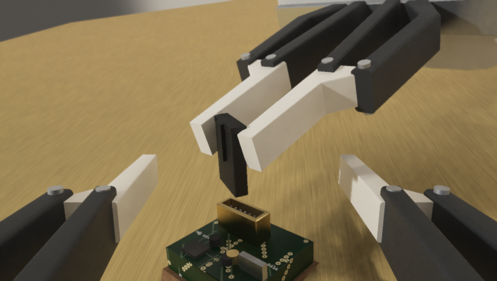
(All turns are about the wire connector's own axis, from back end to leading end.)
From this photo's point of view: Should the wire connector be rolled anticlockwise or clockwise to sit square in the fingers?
Anticlockwise
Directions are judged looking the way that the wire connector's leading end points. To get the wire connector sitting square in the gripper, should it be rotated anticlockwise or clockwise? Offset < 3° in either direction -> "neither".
Anticlockwise
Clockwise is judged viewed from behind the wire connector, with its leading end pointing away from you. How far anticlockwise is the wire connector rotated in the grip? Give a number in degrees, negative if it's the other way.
-25.5
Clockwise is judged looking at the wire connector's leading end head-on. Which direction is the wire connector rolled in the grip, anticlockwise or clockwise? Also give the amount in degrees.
Anticlockwise, 25.5°
